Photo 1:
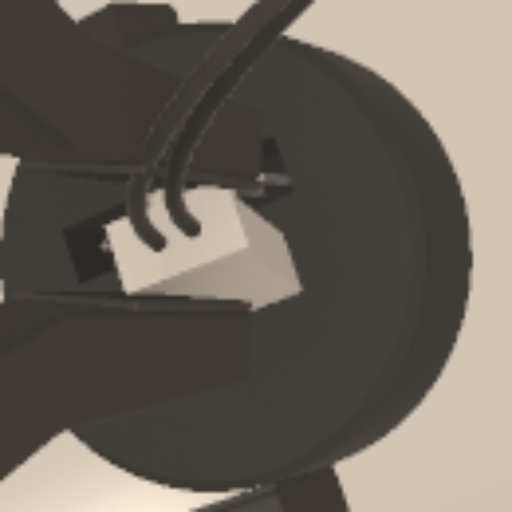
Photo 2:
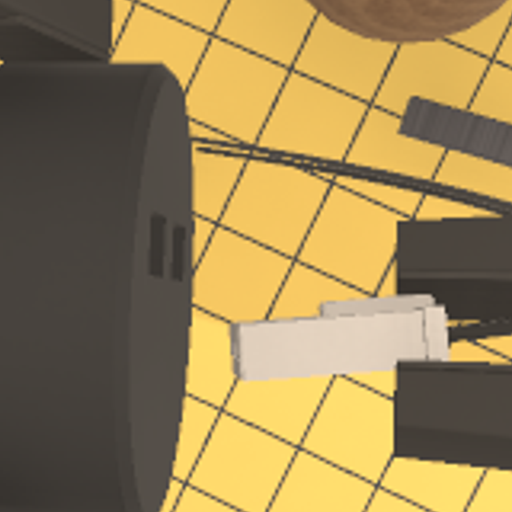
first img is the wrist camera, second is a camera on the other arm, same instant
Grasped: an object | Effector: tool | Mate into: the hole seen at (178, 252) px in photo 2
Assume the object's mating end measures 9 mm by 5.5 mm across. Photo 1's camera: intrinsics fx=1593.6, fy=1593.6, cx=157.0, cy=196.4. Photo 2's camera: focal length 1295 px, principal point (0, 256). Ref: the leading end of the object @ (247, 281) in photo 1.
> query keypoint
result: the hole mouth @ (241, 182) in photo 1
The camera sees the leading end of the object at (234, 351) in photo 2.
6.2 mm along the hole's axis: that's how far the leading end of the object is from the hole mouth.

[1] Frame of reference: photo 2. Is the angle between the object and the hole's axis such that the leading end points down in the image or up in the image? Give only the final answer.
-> down
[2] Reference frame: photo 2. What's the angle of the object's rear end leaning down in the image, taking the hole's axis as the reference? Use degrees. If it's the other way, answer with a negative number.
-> -7.8
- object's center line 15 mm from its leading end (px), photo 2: (386, 339)
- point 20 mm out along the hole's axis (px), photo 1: (142, 171)
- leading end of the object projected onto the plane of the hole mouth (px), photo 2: (173, 347)
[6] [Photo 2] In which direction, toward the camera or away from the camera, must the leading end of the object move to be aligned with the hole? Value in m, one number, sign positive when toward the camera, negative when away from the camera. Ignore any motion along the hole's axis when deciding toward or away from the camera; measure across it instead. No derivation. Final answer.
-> -0.0002
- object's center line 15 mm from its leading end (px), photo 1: (194, 247)
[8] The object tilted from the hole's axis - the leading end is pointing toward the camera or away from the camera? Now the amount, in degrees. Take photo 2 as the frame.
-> toward, 10.5 degrees
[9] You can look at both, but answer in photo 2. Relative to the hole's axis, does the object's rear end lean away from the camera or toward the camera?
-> away
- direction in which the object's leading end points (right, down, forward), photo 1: [0.33, 0.23, 0.91]
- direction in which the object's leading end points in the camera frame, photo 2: [-0.99, 0.09, 0.08]
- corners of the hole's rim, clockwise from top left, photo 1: (190, 172), (273, 135), (294, 192), (209, 229)
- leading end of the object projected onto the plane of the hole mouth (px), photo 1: (273, 280)
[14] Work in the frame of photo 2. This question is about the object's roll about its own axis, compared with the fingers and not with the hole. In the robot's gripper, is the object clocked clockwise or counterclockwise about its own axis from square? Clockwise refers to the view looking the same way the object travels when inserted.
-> counterclockwise
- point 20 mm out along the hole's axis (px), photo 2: (381, 260)
